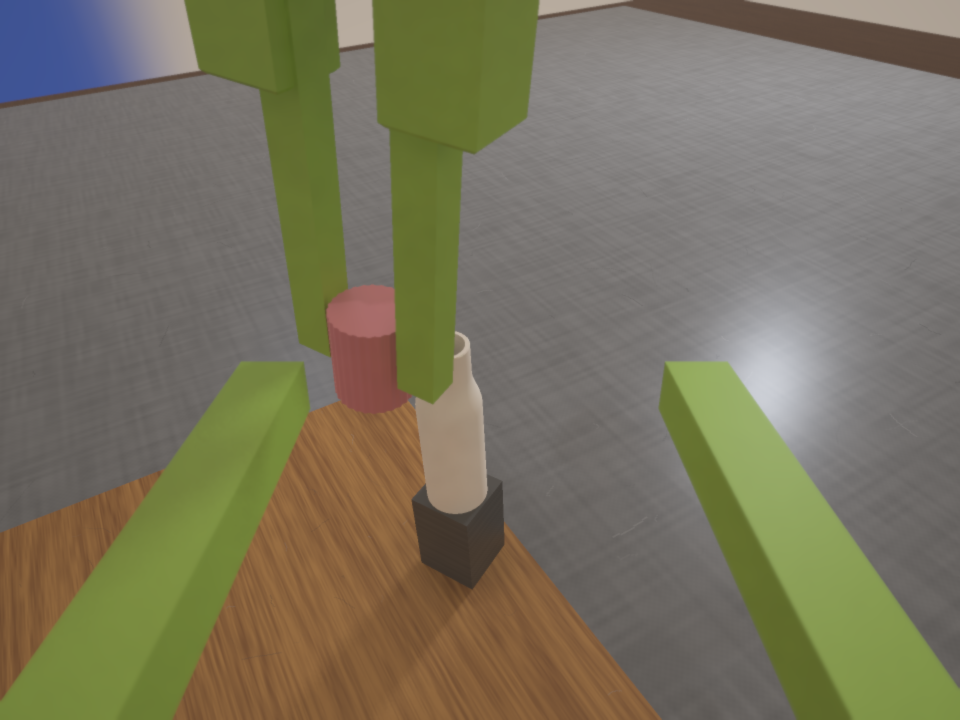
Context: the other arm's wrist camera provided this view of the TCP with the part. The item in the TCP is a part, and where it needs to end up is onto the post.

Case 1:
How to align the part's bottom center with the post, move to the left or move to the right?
Right
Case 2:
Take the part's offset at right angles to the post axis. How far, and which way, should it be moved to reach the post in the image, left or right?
21 mm right
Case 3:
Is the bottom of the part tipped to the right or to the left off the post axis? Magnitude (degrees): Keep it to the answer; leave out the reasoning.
Left, 5°
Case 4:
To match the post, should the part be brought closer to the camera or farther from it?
Farther
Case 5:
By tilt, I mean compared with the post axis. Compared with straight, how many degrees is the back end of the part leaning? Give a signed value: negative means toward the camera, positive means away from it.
-5°
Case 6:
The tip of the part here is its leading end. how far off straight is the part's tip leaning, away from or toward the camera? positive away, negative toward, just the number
+5°
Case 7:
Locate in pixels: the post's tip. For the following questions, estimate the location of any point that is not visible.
(443,344)
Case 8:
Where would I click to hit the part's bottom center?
(375,385)
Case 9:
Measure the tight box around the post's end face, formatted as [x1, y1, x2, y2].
[416, 329, 469, 361]
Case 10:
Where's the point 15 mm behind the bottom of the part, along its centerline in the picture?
(373,343)
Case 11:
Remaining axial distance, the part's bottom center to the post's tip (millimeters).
9 mm
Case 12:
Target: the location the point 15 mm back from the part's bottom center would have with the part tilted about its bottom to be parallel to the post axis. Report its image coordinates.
(367,341)
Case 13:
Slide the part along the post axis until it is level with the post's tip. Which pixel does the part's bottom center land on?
(380,410)
